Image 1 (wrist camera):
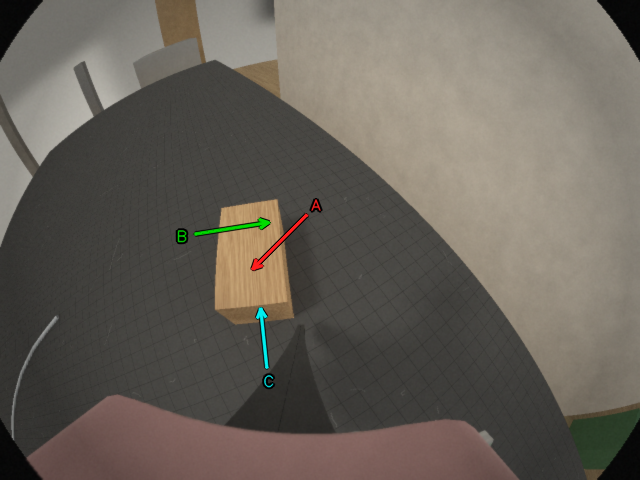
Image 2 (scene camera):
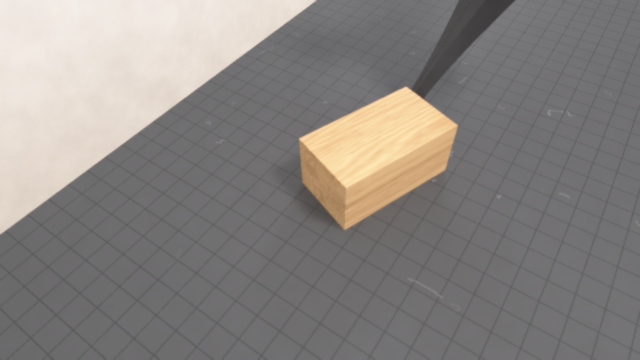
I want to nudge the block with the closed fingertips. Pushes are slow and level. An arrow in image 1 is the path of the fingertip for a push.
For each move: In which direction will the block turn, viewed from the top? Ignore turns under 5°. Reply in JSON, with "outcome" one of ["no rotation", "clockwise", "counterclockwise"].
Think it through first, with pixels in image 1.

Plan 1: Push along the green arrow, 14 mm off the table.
Center of mass: (254, 261)
Path: (195, 233) to (268, 222)
Looking along the push, its line passes 42 mm left of the center of mass.
Pushing on the left turns it clockwise.
Answer: {"outcome": "clockwise"}
